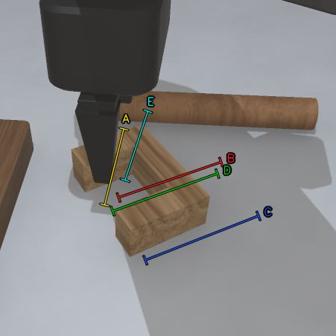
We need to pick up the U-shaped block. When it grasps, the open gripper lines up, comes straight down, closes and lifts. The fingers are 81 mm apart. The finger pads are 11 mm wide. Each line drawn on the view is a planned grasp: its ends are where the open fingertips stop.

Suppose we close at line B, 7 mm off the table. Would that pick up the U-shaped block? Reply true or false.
true
